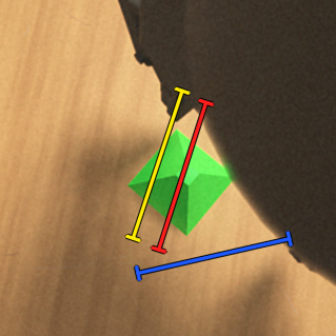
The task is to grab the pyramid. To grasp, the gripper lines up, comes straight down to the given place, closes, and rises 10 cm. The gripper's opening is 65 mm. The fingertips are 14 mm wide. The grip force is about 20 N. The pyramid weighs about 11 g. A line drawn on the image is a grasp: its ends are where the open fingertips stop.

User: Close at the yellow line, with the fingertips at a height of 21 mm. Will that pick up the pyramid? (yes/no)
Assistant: no
